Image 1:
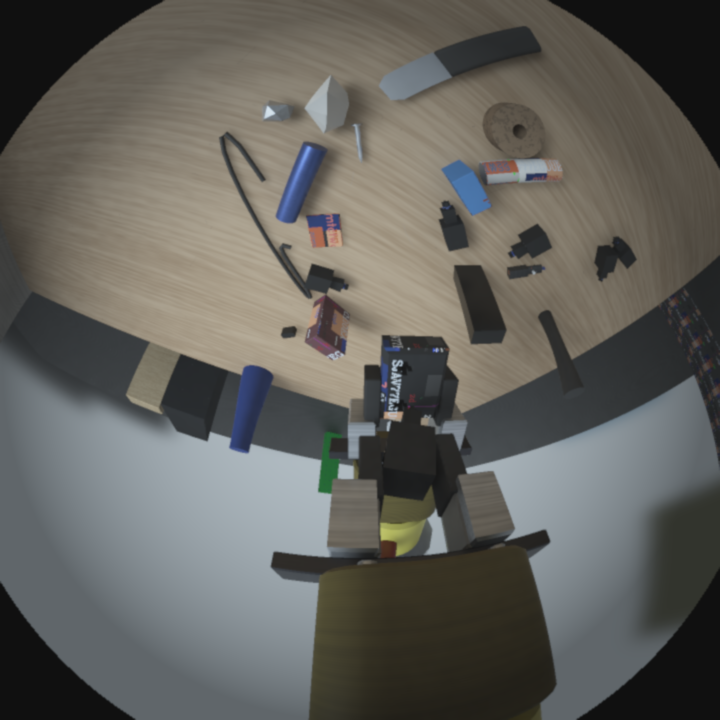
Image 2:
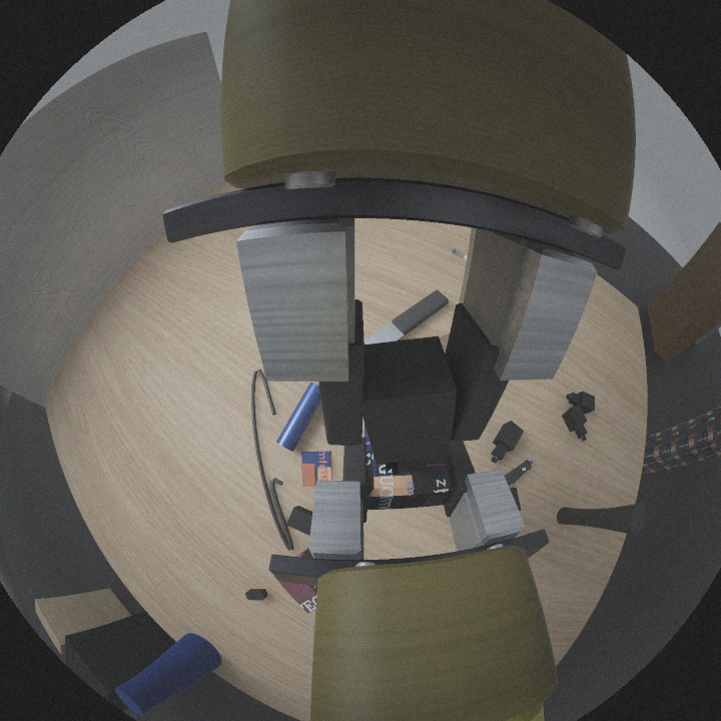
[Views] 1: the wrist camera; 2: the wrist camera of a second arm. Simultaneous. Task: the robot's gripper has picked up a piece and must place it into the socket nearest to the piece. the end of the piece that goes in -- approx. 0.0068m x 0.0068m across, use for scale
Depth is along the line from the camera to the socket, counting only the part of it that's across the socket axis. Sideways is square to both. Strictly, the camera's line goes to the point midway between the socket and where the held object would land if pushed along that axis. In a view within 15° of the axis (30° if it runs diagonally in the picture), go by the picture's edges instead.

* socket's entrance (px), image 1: (400, 405)
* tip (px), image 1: (411, 410)
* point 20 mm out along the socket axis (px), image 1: (406, 433)
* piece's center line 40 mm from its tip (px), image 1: (405, 475)
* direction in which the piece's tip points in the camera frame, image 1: [0.21, -0.52, 0.83]
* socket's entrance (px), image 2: (395, 465)
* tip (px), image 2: (411, 463)
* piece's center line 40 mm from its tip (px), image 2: (405, 381)
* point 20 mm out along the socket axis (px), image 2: (403, 431)
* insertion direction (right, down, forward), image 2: [0.00, 0.78, 0.63]
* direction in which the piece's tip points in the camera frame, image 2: [0.19, 0.75, 0.63]
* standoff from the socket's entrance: 2.7 mm
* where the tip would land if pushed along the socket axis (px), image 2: (410, 467)
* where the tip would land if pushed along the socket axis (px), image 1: (410, 407)

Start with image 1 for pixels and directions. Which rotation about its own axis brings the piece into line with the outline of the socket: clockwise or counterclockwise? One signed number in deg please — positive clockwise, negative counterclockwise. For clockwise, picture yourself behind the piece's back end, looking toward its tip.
-3

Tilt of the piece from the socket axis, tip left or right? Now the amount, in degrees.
right, 11°

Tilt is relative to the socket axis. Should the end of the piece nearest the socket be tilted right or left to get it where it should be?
left

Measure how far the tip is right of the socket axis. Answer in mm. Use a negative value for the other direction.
4.6

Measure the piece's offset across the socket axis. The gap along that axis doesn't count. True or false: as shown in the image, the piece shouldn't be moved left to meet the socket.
False

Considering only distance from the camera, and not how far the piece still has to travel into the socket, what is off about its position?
It is too far from the camera

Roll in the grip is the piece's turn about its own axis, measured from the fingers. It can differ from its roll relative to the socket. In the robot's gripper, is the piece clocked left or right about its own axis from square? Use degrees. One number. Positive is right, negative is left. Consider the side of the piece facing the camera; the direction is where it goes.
3

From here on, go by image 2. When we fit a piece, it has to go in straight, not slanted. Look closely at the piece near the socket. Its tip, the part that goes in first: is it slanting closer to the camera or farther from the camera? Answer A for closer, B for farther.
B

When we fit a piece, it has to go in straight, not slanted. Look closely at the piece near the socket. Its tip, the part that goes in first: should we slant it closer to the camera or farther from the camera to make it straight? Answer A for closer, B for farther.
A
